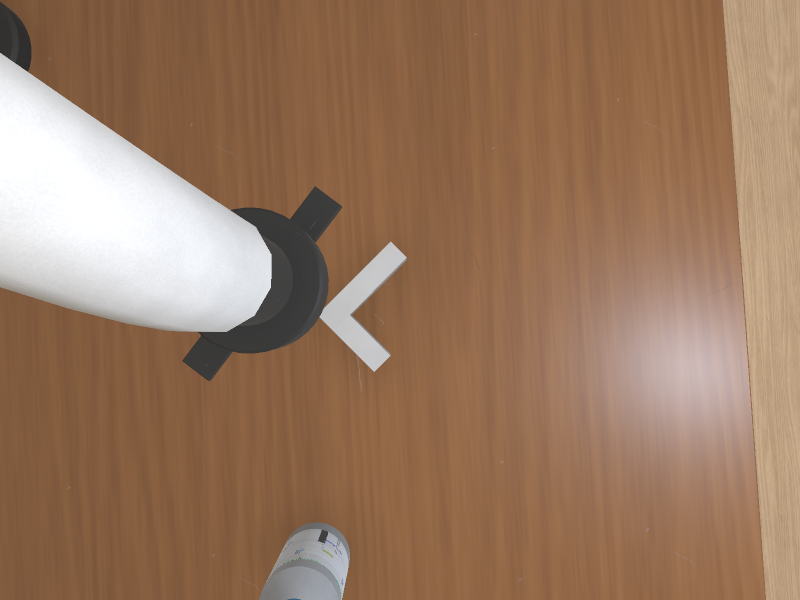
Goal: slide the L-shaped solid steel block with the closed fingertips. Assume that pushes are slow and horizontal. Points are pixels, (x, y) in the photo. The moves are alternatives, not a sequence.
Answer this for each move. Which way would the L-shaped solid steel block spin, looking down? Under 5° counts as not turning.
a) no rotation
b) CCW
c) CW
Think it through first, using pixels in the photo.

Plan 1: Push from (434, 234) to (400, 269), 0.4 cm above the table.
Center of mass: (362, 306)
The line of the push goes through the center of mass.
That leaves almost no lever to turn it.
Answer: a

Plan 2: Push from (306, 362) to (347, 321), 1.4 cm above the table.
Center of mass: (362, 306)
The line of the push goes through the center of mass.
That leaves almost no lever to turn it.
Answer: a

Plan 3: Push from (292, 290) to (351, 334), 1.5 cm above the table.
Center of mass: (362, 306)
Looking along the push, its line passes 2.2 cm right of the center of mass.
Pushing on the right turns it counterclockwise.
Answer: b

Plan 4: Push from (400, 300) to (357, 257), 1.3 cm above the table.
Center of mass: (362, 306)
Looking along the push, its line passes 2.4 cm right of the center of mass.
Pushing on the right turns it counterclockwise.
Answer: b

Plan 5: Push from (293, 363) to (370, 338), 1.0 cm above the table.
Center of mass: (362, 306)
Looking along the push, its line passes 2.5 cm right of the center of mass.
Pushing on the right turns it counterclockwise.
Answer: b

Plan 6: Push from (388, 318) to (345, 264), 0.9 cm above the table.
Center of mass: (362, 306)
Looking along the push, its line passes 1.0 cm right of the center of mass.
Pushing on the right turns it counterclockwise.
Answer: b
